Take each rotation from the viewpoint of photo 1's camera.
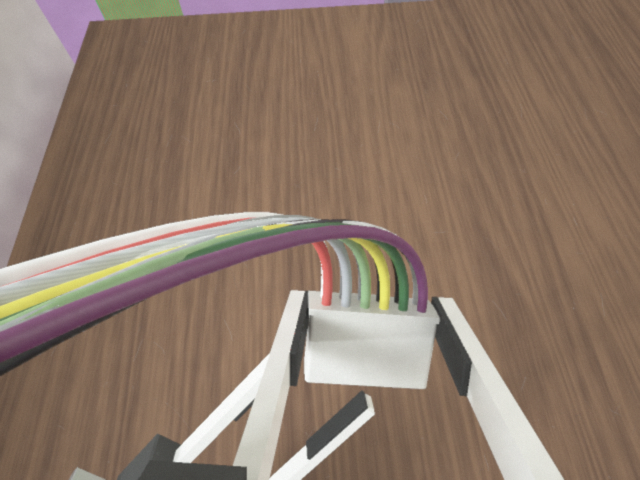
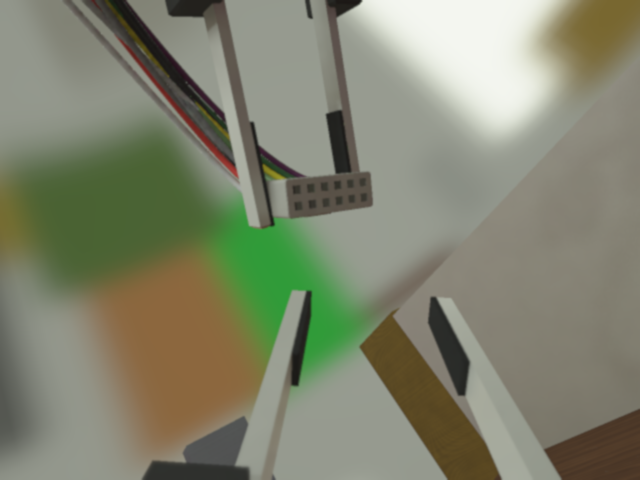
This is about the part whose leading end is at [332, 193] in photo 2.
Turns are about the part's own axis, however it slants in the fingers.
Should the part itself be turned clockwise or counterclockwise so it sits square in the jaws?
clockwise
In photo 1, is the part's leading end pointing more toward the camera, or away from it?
away
